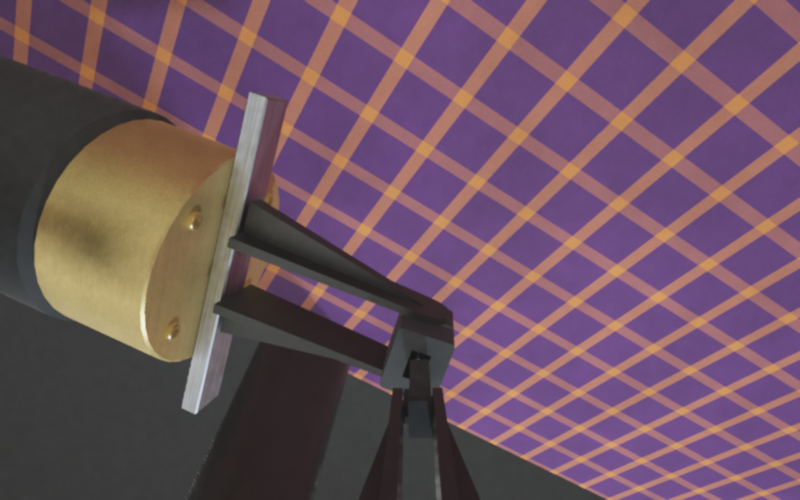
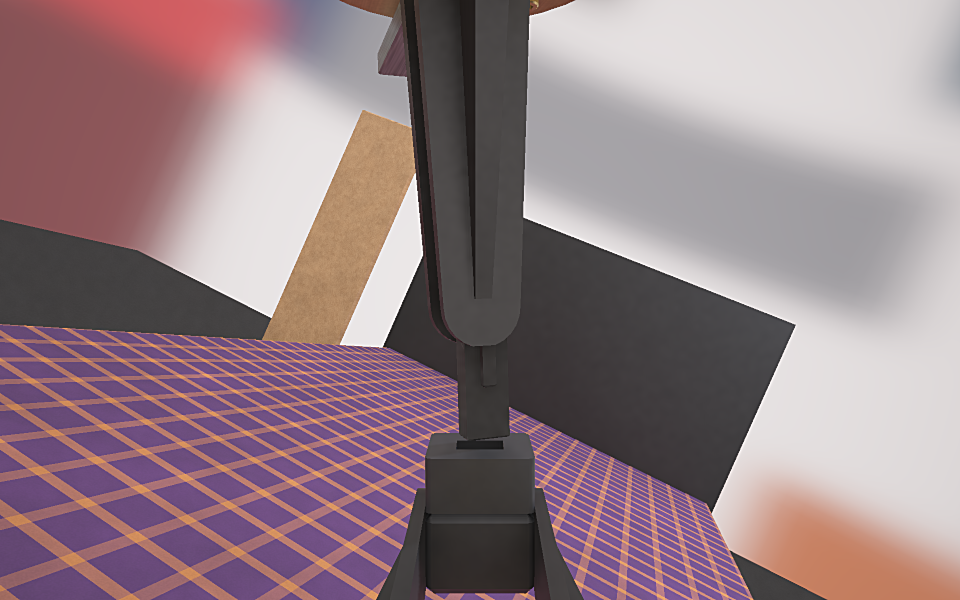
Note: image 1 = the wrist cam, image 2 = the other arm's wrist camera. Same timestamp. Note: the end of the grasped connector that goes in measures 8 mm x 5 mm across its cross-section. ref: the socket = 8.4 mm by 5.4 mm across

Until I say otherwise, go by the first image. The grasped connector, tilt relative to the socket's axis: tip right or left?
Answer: Left

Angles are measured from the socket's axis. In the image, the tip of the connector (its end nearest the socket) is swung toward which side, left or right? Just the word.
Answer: left

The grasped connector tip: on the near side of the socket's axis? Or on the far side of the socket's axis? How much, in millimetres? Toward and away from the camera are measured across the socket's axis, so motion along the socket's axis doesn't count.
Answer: Far side, 1.0 mm

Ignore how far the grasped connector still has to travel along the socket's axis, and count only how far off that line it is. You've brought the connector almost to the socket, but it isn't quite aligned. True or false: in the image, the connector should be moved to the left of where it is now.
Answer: True

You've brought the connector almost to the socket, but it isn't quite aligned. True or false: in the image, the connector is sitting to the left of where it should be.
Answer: False

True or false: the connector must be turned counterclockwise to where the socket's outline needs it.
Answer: False

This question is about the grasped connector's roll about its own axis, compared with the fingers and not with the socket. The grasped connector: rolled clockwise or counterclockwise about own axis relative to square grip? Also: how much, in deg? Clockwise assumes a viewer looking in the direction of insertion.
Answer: 0.0°
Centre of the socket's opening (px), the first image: (416, 366)
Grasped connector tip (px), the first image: (419, 372)
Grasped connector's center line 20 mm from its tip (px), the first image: (420, 417)
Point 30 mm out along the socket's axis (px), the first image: (409, 439)
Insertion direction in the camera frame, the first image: [0.08, -0.28, 0.96]
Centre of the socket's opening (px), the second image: (479, 444)
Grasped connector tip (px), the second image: (484, 436)
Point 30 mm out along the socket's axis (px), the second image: (479, 277)
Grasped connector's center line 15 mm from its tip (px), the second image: (481, 353)
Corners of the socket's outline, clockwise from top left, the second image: (457, 440), (502, 440), (504, 449), (455, 449)
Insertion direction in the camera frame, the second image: [0.00, 1.00, 0.06]
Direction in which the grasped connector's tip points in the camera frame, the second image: [0.03, 1.00, 0.01]
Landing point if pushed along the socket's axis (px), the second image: (484, 443)
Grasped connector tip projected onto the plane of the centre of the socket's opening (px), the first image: (419, 370)
